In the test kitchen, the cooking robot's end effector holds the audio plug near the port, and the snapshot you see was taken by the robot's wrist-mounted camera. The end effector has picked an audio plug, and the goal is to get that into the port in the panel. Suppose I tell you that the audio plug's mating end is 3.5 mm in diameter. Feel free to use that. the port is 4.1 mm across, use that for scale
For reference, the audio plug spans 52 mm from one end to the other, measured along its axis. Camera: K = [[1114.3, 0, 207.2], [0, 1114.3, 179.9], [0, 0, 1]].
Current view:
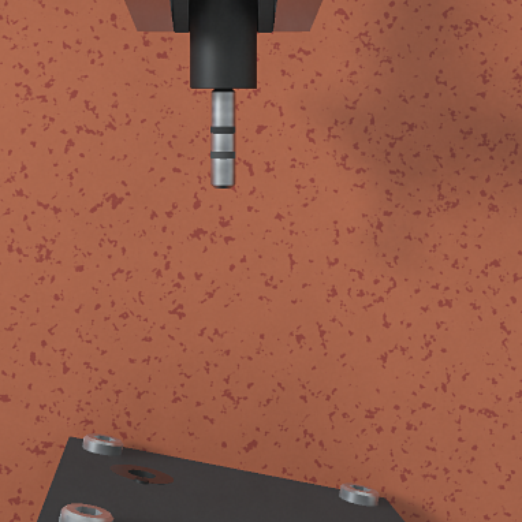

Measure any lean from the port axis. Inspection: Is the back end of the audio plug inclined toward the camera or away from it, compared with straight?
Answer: The back end is inclined 7° toward the camera.

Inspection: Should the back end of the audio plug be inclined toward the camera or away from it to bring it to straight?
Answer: The back end should be inclined 7° away from the camera.

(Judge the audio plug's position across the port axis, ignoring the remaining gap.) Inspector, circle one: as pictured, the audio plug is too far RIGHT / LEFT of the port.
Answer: Right

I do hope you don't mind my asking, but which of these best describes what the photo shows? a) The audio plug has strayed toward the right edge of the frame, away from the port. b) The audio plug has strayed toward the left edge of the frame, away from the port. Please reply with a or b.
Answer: a

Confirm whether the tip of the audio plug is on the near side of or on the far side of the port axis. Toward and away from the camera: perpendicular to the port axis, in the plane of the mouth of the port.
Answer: near side

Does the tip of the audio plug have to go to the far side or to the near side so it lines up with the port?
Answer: far side

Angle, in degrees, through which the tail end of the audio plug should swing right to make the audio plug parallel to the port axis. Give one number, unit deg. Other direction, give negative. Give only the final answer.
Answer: +11

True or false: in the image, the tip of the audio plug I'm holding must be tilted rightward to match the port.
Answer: False

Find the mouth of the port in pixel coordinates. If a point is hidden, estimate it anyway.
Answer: (141, 474)

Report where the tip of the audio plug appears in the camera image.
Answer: (223, 187)

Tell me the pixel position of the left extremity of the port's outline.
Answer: (127, 471)

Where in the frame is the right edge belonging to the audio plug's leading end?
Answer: (231, 187)

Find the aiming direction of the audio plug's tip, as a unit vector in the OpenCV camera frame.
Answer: [0.00, 1.00, 0.07]

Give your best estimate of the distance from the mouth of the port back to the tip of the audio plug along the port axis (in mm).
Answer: 43 mm

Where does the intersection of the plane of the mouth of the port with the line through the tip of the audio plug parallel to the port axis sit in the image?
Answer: (162, 486)

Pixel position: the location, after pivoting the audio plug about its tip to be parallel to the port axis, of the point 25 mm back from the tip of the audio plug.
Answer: (258, 15)
